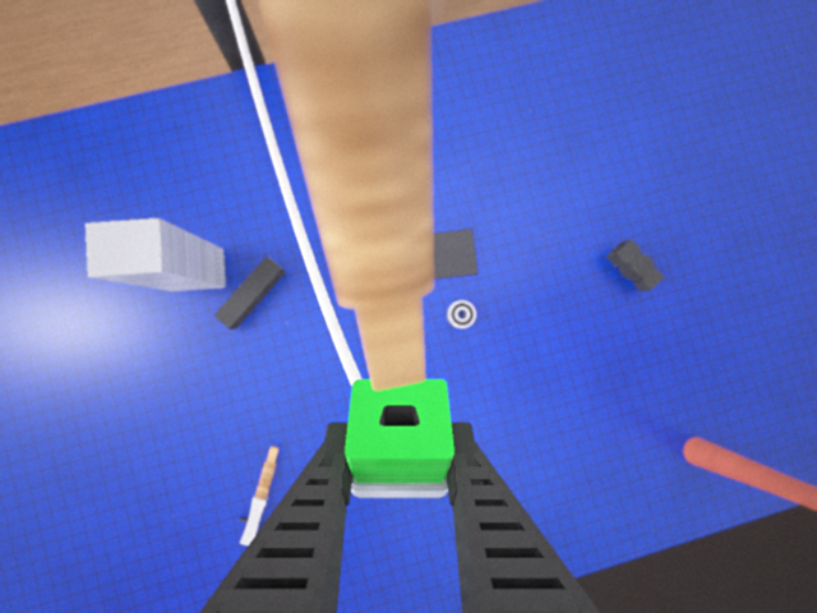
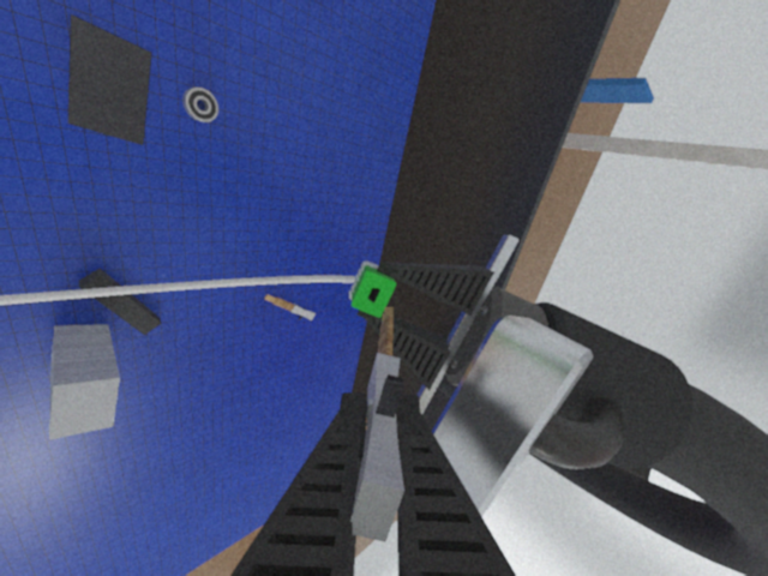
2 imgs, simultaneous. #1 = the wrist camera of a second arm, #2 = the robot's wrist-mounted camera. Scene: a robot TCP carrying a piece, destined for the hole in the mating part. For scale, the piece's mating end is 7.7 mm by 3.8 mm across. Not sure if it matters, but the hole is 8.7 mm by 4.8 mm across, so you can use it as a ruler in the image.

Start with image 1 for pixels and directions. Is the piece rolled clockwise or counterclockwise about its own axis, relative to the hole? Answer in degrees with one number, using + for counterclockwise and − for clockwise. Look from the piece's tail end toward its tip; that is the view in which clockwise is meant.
10.8
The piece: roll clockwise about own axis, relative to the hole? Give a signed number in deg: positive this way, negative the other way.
-10.8
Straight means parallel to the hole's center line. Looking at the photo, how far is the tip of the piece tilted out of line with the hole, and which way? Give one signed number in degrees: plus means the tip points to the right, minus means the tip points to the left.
4.5°
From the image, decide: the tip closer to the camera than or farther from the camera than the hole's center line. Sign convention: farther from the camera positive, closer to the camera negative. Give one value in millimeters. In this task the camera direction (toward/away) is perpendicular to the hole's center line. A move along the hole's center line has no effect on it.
-5
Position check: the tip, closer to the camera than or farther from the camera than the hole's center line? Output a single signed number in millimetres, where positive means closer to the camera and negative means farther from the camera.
5
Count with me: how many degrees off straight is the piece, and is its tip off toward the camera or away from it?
6.4 degrees, toward the camera.
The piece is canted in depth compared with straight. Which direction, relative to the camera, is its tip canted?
Toward the camera
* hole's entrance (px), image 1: (399, 415)
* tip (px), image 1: (397, 376)
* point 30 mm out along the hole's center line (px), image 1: (399, 324)
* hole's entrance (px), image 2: (373, 294)
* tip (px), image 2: (387, 313)
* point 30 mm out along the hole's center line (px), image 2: (378, 313)
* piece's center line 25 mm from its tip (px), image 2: (385, 337)
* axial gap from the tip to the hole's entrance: 24 mm
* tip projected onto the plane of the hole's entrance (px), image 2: (382, 298)
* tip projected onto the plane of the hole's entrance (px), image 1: (398, 440)
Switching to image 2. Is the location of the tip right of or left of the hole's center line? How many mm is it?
4 mm right
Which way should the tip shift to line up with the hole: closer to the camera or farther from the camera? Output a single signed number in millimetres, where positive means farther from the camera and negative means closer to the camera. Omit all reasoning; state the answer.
-4
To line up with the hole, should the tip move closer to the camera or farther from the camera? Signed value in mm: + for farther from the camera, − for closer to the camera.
-4
